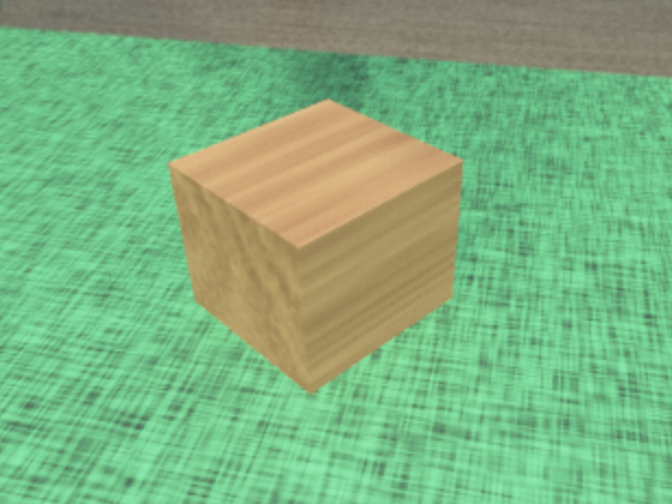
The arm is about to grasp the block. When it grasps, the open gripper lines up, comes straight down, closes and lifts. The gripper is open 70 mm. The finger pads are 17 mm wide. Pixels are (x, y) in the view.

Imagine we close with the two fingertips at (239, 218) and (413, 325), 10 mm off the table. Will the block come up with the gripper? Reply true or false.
true
